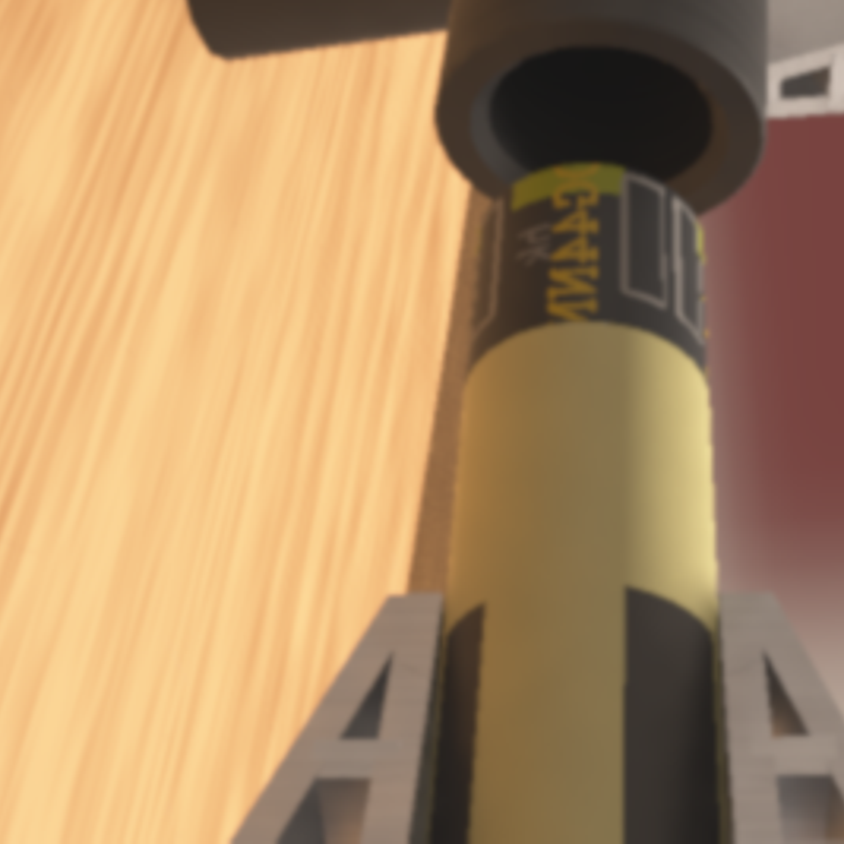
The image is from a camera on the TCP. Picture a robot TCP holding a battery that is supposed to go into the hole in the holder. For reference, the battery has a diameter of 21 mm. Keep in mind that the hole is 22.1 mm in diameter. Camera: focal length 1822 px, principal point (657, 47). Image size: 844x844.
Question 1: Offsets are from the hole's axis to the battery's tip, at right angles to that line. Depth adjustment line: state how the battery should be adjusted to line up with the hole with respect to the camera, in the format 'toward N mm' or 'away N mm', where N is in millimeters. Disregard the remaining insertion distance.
toward 2 mm
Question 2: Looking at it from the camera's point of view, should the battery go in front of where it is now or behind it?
front
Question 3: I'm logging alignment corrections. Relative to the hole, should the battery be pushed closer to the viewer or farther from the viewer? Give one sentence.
It should be pushed closer to the viewer.
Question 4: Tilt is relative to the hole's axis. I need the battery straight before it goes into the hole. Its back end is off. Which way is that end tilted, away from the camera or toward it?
Toward the camera.
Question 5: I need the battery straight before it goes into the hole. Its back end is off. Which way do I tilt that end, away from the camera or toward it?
Away from the camera.
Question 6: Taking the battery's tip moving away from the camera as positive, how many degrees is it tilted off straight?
6°
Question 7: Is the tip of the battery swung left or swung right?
It's swung left.
